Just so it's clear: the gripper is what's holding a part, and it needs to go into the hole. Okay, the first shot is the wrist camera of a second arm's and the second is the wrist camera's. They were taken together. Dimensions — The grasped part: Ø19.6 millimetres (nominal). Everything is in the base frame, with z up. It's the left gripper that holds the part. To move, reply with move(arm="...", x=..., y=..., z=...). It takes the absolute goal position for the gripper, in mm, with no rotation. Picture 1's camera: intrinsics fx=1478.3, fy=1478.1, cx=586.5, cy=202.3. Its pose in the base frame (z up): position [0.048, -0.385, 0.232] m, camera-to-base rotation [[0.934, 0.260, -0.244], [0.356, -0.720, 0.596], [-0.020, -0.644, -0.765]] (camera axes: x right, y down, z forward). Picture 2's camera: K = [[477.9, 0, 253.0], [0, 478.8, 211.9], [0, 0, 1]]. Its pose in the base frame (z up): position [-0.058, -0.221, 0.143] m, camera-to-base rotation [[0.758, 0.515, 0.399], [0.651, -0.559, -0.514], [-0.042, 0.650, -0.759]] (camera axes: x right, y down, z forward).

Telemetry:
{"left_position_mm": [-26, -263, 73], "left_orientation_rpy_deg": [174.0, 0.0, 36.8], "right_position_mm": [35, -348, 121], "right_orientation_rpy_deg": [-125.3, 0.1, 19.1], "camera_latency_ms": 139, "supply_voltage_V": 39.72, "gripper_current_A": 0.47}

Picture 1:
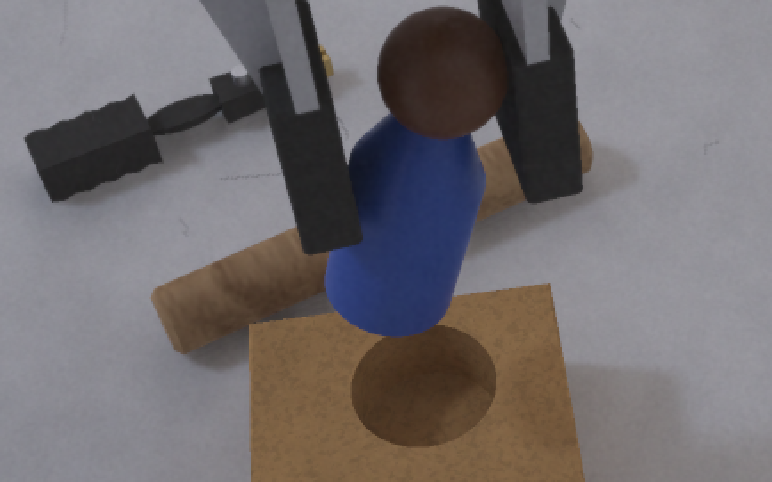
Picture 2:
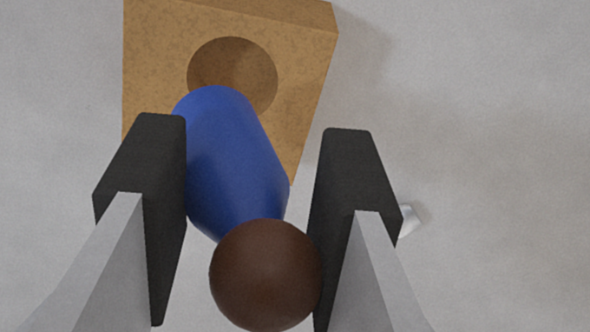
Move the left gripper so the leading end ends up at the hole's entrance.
move(arm="left", x=-23, y=-263, z=48)
